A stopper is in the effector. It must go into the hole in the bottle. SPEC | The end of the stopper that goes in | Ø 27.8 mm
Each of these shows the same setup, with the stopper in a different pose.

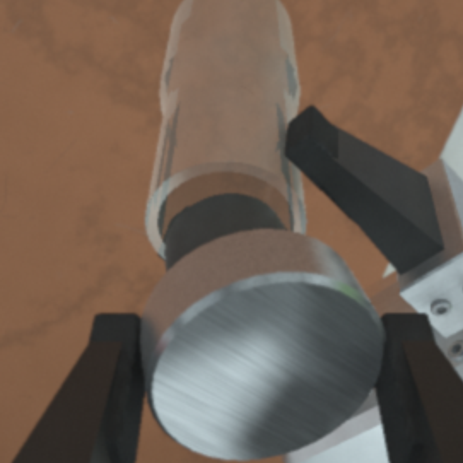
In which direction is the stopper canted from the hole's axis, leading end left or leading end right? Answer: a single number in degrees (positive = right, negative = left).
-12
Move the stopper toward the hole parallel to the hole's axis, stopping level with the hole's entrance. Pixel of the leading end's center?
(225, 234)
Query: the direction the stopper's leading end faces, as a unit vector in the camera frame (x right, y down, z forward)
[-0.19, -0.48, 0.86]

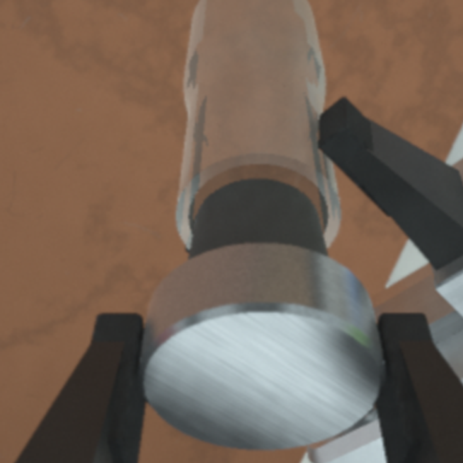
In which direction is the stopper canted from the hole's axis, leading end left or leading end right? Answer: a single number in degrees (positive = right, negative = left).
0
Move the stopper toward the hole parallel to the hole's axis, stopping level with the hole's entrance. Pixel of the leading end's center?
(256, 221)
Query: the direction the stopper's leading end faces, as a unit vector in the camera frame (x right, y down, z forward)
[0.01, -0.64, 0.77]

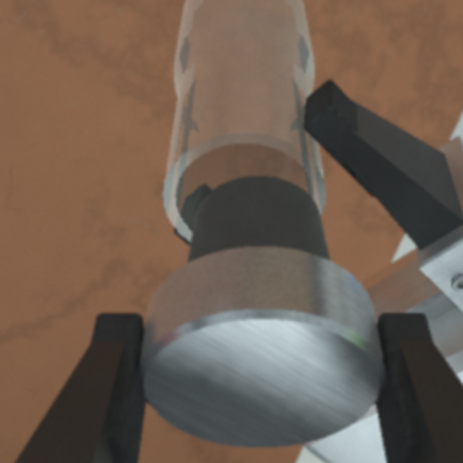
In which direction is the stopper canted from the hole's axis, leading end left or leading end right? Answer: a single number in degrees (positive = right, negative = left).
0
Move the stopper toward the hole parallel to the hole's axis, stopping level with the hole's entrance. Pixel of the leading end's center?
(257, 205)
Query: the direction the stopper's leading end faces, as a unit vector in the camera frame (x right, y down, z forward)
[0.02, -0.67, 0.74]

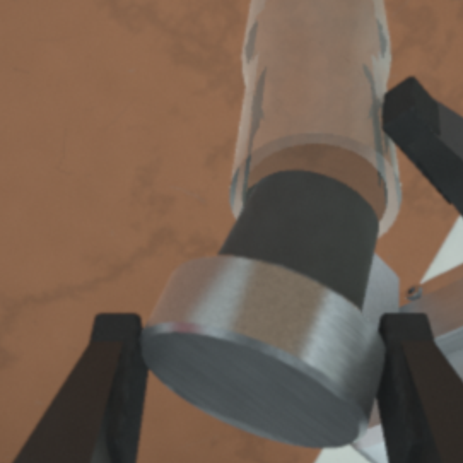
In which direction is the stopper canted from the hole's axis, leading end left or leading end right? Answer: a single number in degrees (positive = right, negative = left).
16
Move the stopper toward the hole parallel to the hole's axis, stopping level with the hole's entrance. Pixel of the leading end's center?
(313, 201)
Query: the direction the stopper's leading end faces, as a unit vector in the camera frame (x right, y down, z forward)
[0.36, -0.75, 0.56]

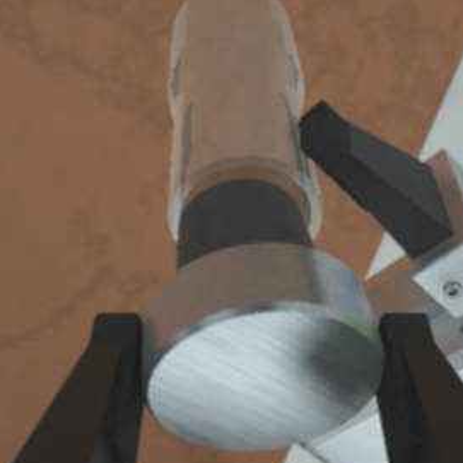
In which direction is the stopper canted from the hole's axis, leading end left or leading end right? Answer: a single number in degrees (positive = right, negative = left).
-4
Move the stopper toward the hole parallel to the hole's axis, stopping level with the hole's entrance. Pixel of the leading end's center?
(238, 201)
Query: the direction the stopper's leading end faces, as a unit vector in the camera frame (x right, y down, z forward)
[-0.09, -0.64, 0.77]

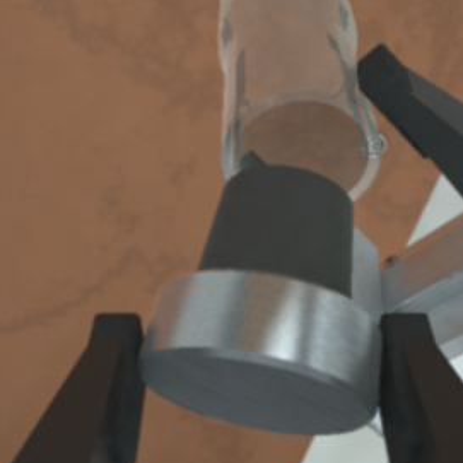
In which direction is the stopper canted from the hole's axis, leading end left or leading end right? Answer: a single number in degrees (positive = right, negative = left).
13
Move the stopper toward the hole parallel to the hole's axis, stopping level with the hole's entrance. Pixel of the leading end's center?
(283, 157)
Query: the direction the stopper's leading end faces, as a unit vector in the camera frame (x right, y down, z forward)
[0.19, -0.82, 0.53]
